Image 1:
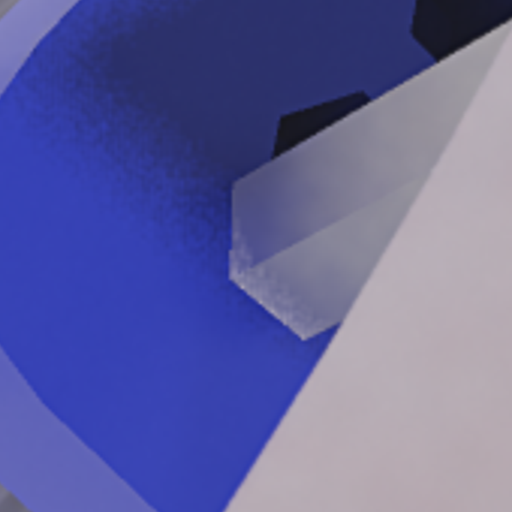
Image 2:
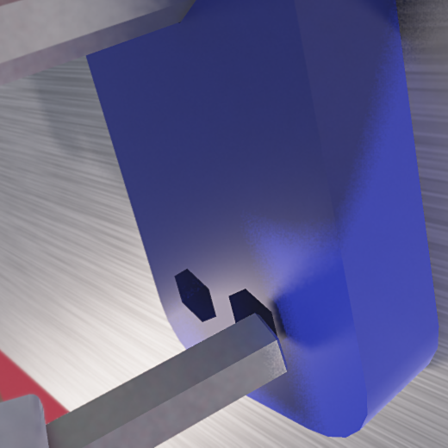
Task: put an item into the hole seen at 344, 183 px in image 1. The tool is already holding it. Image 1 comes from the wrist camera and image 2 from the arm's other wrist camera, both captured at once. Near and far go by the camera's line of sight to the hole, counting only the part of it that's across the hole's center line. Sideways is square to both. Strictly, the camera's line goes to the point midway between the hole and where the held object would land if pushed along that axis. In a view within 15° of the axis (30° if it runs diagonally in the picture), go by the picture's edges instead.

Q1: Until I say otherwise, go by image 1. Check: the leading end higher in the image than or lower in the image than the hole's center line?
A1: Lower

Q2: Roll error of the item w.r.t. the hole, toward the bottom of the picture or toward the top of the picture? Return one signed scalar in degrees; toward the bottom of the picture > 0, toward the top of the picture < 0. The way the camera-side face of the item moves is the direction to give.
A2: +5

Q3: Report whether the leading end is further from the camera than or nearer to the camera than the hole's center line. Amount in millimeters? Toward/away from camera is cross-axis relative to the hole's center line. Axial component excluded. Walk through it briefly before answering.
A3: Image 1: leading end at [298, 247], hole at [344, 183]
Image 2: leading end at [268, 342], hole at [252, 318]
Let g be the gap along the axis, d the offset away from image 1's camera, and s the offset downward in image 1
s ≈ 2.7 mm
In image 1 it looks -2.9 mm out along the axis: 0.47 g + 0.88 d - 0.02 s = -2.9
In image 2 it looks 0.1 mm out along the axis: 0.85 g + 0.14 d - 0.5 s = 0.1
Solving: g = 2.5 mm, d = -4.5 mm
Answer: Nearer, 4.5 mm

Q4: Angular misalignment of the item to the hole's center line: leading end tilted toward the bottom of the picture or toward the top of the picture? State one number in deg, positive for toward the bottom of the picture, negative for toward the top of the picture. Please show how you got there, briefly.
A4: Leading end at [298, 247]
10 mm back along its center line: [414, 184]
If it were straight, that would be at [393, 227]
The difference has a component of 36.9 px toward the top of the picture
At about 21.11 px/mm, that's 36.9 / 21.11 = 1.7 mm
Its tail end leans asin(1.7 / 10) = 10° that way, so its leading end points toward the bottom of the picture
Answer: +10

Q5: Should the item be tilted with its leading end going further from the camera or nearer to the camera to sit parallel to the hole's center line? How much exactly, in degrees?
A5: Further, 10°
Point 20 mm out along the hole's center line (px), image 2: [145, 395]
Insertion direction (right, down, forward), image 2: [0.77, -0.41, 0.50]
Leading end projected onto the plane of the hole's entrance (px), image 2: [280, 332]
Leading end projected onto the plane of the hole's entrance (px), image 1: [276, 252]
